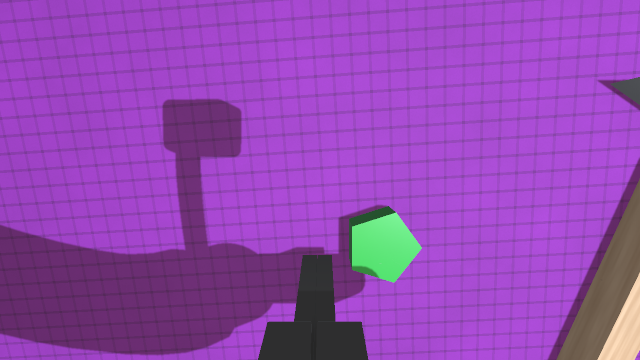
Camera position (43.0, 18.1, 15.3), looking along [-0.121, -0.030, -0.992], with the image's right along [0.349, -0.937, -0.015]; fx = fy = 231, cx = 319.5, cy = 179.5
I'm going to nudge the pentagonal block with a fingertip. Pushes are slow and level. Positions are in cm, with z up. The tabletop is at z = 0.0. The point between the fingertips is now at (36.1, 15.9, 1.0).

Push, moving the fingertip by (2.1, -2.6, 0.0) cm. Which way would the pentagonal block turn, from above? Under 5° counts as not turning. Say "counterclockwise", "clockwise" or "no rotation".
no rotation
